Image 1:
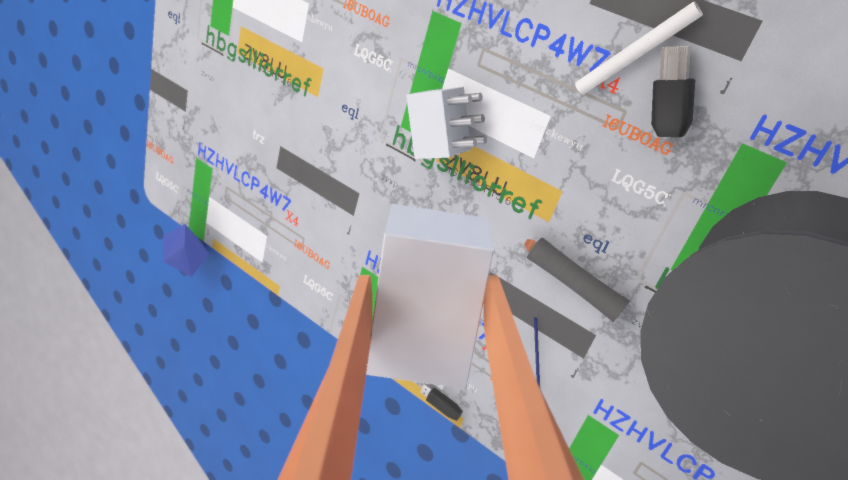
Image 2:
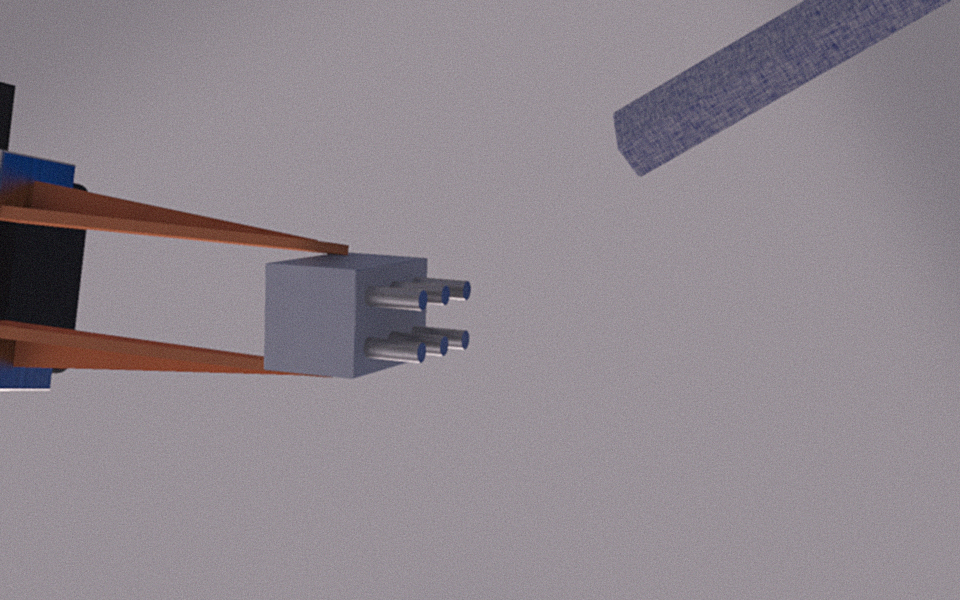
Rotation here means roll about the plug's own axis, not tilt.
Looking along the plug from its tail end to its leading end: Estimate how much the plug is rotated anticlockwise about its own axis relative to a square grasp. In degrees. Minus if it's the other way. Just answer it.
-8
